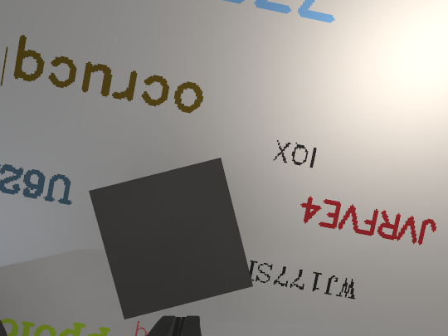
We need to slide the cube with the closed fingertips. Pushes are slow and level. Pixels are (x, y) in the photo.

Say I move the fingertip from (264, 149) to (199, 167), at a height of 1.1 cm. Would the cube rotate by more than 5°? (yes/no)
yes
